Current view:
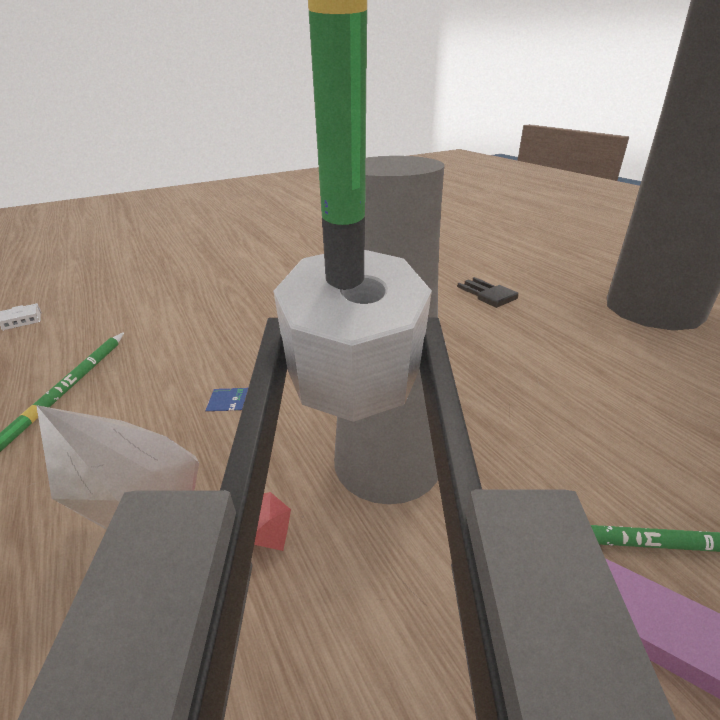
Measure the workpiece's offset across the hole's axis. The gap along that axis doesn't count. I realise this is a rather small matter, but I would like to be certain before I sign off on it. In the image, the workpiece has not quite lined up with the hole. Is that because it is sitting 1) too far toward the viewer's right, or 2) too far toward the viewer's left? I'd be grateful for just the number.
2

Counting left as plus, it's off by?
4 mm

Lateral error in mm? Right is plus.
-4 mm

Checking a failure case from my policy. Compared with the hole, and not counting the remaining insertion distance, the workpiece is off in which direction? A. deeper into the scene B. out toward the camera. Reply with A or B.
A

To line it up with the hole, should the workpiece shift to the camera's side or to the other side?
the camera's side
